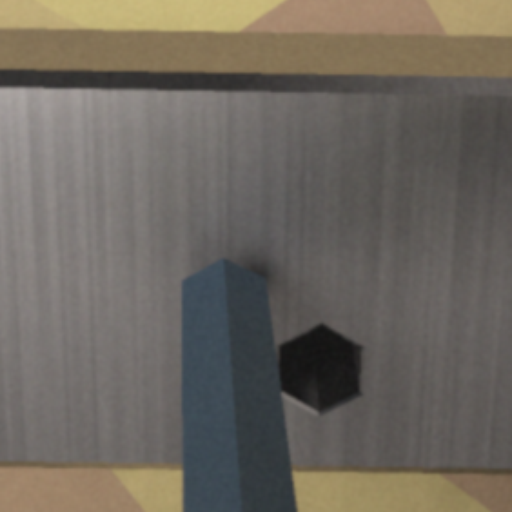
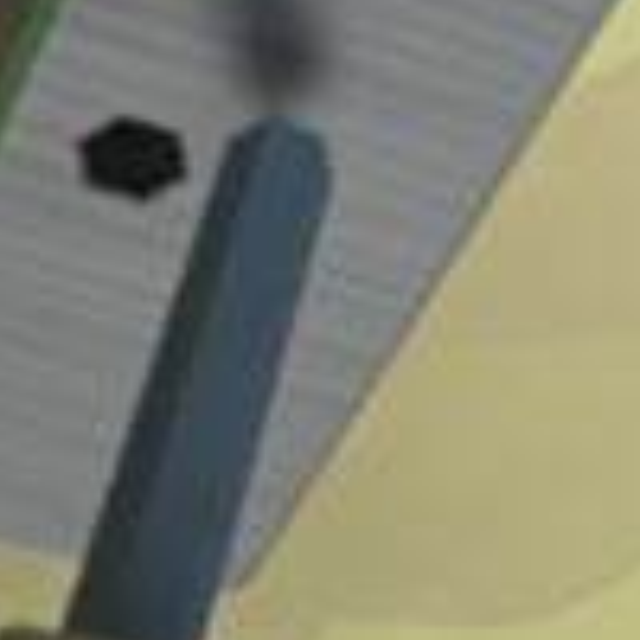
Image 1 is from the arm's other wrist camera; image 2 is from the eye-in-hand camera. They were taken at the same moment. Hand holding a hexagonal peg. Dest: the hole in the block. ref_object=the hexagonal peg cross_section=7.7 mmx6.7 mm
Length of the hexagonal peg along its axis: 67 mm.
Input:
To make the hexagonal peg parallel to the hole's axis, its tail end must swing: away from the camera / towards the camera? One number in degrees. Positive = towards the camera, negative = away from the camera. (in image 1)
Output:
10
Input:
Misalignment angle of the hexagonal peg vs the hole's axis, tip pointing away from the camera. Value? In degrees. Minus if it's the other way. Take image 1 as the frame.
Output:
-10
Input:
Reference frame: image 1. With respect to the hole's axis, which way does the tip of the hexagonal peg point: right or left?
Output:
left
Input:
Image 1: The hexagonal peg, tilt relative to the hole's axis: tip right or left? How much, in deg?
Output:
4° left
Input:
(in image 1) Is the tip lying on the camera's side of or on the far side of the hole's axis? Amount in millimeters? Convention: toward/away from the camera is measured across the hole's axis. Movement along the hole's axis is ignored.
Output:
8 mm to the camera's side
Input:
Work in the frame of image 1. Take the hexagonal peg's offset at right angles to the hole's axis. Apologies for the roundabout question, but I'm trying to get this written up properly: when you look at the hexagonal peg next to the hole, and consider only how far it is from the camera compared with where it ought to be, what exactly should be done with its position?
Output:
Move it farther from the camera
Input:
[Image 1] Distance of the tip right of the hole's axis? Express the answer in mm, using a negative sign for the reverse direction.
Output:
-8
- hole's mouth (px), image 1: [320, 370]
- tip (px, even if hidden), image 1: [223, 297]
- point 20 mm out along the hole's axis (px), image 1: [330, 481]
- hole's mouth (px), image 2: [131, 161]
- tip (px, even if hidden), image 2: [282, 154]
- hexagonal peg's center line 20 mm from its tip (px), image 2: [214, 374]
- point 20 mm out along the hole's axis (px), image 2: [109, 377]
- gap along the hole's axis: 4 mm
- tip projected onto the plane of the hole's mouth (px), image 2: [283, 113]
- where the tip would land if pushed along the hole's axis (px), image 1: [225, 281]
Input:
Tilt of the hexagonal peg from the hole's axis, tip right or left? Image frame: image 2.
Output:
right
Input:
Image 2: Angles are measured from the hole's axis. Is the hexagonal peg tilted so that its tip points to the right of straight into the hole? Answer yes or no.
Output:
yes
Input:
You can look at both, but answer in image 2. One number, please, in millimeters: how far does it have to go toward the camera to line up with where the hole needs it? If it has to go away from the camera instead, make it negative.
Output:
-5 mm
